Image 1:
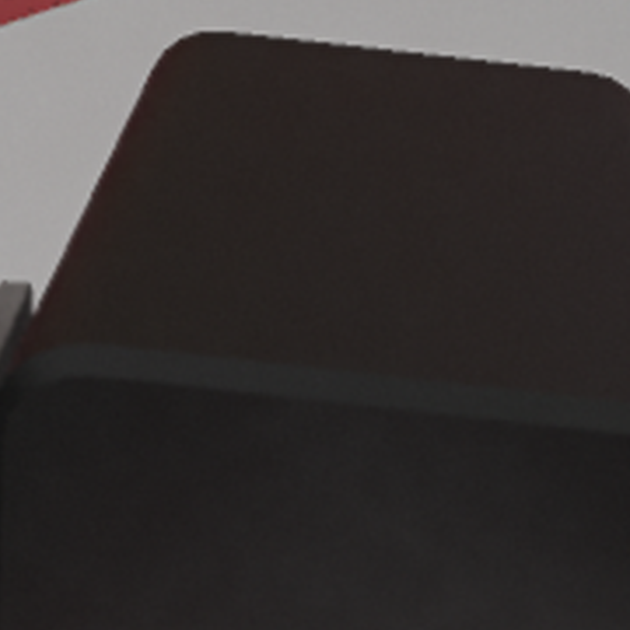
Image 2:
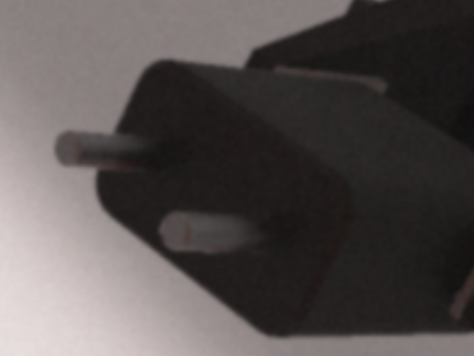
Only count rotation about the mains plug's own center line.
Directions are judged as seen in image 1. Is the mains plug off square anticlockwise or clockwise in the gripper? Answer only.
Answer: clockwise

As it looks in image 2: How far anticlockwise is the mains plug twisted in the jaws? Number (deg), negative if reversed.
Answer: 4

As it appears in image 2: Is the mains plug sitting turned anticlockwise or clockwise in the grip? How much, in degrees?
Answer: anticlockwise, 4°

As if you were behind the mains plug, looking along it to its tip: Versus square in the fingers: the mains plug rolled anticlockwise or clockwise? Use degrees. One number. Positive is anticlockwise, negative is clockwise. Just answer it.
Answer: -4
